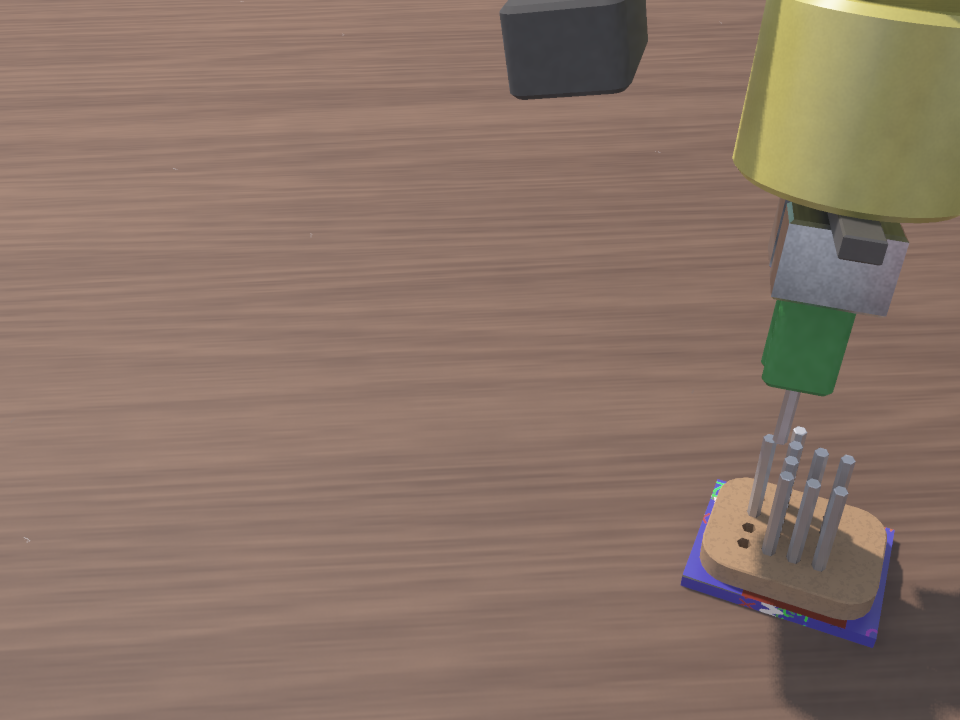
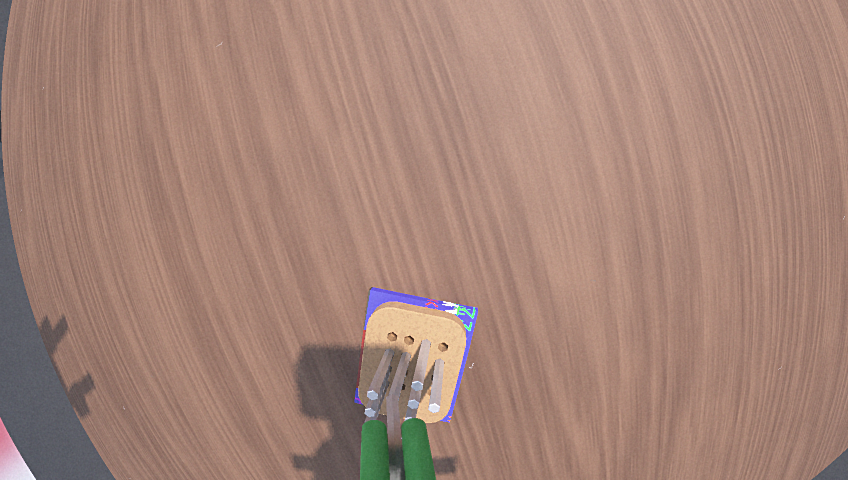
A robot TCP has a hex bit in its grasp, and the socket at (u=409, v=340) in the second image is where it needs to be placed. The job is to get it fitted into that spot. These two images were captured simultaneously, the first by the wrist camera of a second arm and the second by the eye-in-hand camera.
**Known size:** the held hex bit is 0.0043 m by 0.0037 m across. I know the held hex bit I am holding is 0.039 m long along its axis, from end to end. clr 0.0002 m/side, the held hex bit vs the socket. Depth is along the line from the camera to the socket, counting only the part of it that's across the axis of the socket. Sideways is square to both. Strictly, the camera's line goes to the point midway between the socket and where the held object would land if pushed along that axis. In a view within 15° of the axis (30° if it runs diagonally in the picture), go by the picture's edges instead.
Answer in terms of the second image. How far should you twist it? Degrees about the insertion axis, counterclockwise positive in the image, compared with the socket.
-11
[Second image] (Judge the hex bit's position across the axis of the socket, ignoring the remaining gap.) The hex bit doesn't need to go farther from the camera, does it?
No, it doesn't.
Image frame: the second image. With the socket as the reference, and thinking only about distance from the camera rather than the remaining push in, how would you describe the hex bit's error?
Further from the camera than the target
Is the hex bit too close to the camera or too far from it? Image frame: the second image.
Too far
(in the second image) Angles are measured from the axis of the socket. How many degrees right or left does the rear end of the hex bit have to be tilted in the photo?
12° left.
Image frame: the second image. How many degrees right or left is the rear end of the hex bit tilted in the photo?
12° right.
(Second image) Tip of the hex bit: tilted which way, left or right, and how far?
12° to the left
